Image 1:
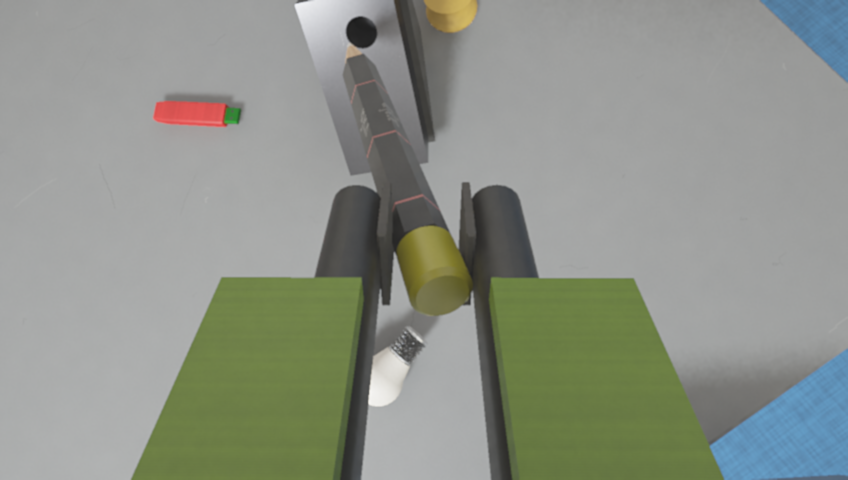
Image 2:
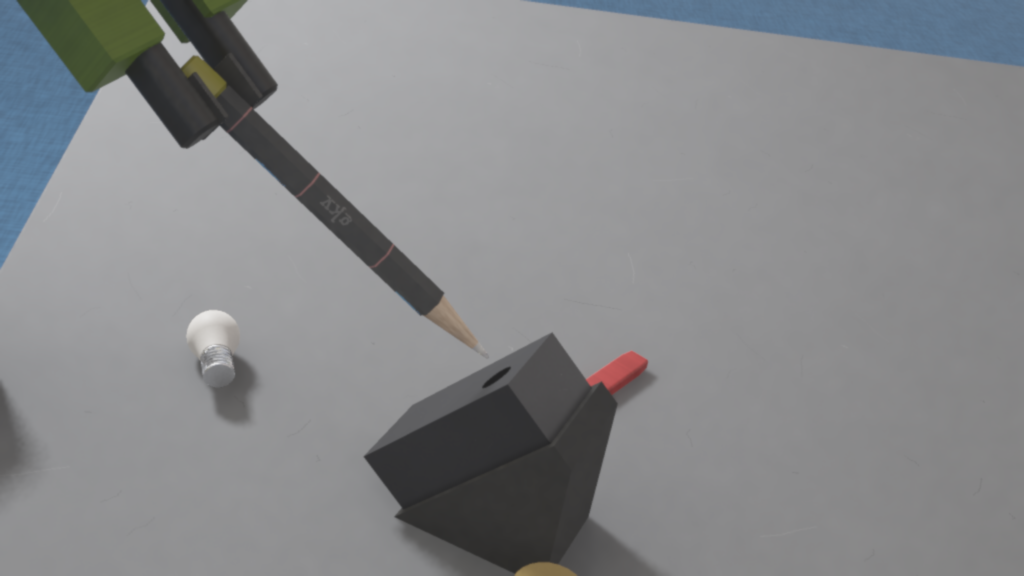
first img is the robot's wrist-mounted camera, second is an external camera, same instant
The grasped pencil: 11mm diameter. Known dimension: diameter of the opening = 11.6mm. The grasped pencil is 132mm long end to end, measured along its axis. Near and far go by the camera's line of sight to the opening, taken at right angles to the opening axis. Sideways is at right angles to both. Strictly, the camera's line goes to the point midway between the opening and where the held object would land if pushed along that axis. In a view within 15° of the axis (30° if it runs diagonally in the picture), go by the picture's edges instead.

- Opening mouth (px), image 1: [361, 32]
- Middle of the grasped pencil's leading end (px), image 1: [349, 44]
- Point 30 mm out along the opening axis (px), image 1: [352, 62]
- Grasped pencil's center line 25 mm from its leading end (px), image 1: [358, 68]
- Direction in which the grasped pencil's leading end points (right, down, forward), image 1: [-0.21, -0.60, 0.77]
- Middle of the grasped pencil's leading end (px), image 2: [488, 357]
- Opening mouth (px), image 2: [496, 377]
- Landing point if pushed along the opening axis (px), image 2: [499, 372]
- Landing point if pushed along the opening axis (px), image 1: [351, 38]
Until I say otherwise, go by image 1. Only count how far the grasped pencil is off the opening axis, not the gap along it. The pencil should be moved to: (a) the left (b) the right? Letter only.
b
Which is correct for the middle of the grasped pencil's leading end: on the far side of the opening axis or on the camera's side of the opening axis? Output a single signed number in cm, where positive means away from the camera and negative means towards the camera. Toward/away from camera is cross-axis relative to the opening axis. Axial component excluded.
0.35
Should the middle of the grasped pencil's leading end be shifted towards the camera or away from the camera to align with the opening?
Towards
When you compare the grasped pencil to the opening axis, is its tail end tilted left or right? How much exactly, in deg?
12.0 degrees right
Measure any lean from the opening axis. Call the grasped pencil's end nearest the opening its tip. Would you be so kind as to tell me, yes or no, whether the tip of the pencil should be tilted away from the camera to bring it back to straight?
No
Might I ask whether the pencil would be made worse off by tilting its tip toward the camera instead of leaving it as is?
No
